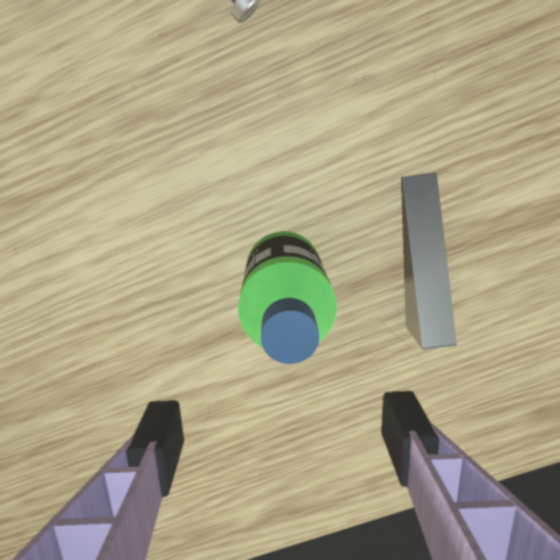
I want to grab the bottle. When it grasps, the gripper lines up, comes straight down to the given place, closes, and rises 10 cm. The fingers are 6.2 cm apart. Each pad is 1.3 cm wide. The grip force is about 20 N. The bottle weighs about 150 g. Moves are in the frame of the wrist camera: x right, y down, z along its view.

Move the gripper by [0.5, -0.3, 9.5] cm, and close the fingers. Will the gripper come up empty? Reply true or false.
true

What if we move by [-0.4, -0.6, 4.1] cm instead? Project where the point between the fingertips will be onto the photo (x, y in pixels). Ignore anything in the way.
[271, 370]

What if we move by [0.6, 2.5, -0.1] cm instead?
[300, 500]

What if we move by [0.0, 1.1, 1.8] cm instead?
[281, 432]

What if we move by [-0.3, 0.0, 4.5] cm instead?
[274, 381]

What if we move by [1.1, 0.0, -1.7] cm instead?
[324, 438]

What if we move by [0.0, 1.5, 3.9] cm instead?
[281, 421]

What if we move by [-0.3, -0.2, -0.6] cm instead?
[271, 416]
